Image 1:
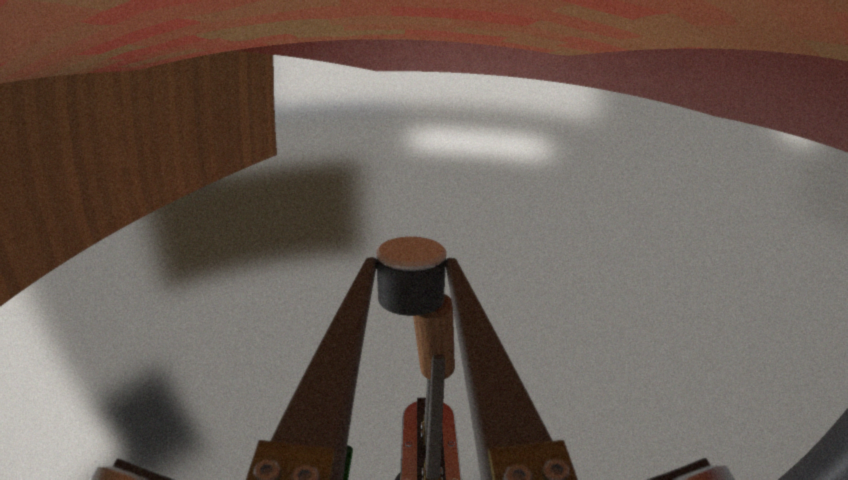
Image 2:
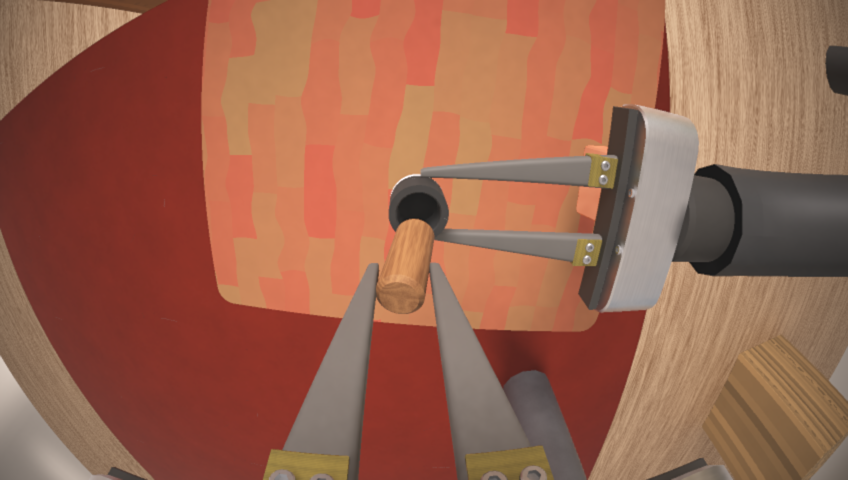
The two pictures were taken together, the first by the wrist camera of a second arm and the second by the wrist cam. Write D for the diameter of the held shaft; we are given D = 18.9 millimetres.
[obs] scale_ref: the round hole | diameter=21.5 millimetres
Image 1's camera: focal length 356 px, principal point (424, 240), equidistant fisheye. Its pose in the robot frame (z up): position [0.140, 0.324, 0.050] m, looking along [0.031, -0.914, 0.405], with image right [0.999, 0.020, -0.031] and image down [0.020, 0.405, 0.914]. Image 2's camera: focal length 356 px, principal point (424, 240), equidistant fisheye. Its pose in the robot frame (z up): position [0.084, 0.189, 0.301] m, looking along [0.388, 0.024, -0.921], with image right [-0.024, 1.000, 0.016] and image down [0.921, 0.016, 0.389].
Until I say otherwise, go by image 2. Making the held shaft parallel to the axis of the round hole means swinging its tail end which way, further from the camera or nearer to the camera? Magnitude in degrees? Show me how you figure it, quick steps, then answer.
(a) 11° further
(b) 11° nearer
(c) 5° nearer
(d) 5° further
Tip at (415, 234)
30 mm back along its center line: (406, 268)
If it were straight, that would be at (417, 263)
The difference has a component of 5.3 px further from the camera
At about 2.14 px/mm, that's 5.3 / 2.14 = 2.5 mm
Its tail end leans asin(2.5 / 30) = 5° that way, so its tip points nearer to the camera
Answer: c
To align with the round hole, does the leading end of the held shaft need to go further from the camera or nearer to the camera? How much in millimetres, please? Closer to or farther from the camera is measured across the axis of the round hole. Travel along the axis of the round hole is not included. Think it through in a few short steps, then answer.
Image 2: tip at (415, 234), round hole at (418, 214)
Image 1: tip at (432, 301), round hole at (411, 297)
Let g be the gap along the axis, d the offset away from image 2's camera, and s the offset to the right in image 2
s ≈ -2.5 mm
In image 2 it looks 9.7 mm out along the axis: 0.33 g + 0.94 d + 0.02 s = 9.7
In image 1 it looks 1.7 mm out along the axis: 0.86 g + 0.06 d + 0.51 s = 1.7
Solving: g = 2.8 mm, d = 9.4 mm
Answer: 9.4 mm nearer
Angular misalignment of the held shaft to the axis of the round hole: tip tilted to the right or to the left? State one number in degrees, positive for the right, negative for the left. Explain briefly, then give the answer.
Tip at (415, 234)
30 mm back along its center line: (406, 268)
If it were straight, that would be at (417, 263)
The difference has a component of 11.6 px to the left
At about 2.42 px/mm, that's 11.6 / 2.42 = 4.8 mm
Its tail end leans asin(4.8 / 30) = 9° that way, so its tip points to the right
Answer: 9
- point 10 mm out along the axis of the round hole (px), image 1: (411, 315)
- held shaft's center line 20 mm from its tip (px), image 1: (434, 331)
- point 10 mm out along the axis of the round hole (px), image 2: (419, 221)
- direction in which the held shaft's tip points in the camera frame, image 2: [0.10, -0.48, 0.87]
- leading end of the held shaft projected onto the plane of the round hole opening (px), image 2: (415, 232)
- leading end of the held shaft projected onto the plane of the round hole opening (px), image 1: (432, 295)
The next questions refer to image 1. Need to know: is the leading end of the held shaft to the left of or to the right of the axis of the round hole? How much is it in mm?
9.5 mm right
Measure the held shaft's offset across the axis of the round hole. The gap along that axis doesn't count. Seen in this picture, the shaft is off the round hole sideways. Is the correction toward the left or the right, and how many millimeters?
Toward the left, 9.5 mm
